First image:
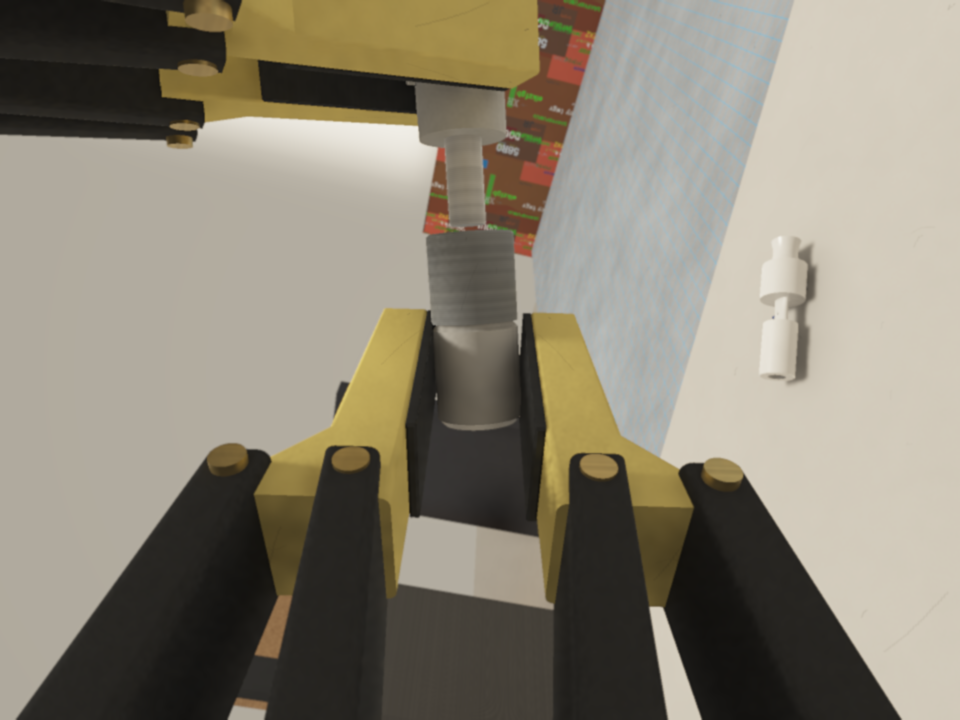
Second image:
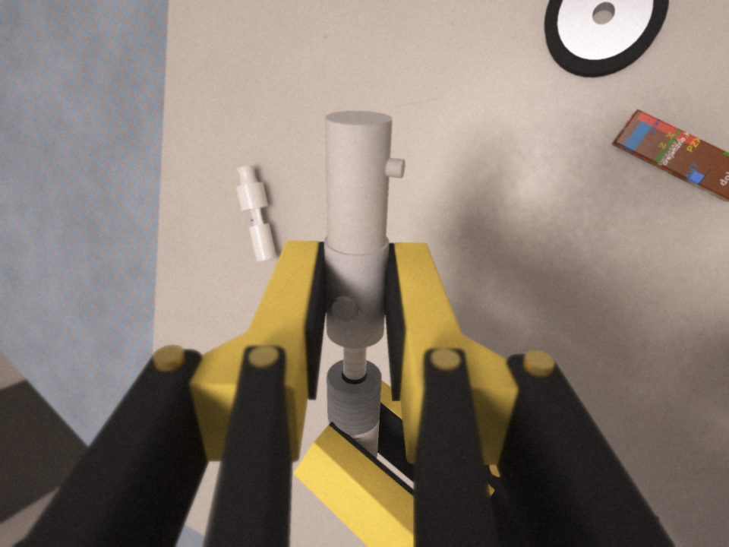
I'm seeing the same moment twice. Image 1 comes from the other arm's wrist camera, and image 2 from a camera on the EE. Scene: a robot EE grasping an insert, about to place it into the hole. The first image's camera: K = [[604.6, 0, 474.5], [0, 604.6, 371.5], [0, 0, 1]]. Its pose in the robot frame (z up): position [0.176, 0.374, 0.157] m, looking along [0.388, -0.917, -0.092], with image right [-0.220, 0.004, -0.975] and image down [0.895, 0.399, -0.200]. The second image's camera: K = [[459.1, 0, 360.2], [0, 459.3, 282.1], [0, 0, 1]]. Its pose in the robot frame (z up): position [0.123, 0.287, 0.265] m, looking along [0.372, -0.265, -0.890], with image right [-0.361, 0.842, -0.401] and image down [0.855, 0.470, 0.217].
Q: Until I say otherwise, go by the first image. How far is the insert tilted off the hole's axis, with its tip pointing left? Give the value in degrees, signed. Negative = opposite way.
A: 0

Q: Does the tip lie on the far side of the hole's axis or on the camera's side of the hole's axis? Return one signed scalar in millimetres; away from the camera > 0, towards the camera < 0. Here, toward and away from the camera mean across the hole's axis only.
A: -0.2
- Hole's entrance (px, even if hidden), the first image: [469, 233]
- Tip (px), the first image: [467, 225]
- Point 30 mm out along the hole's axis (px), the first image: [459, 58]
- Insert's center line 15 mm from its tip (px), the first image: [462, 139]
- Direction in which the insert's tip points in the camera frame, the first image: [0.06, 0.99, 0.16]
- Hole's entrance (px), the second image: [354, 375]
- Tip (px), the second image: [354, 372]
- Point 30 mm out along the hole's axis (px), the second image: [355, 287]
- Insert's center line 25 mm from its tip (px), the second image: [355, 299]
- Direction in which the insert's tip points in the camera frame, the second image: [-0.02, 0.85, 0.52]
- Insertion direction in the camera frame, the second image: [-0.02, 0.85, 0.52]
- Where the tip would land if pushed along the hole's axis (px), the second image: [354, 375]
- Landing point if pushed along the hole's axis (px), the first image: [468, 233]
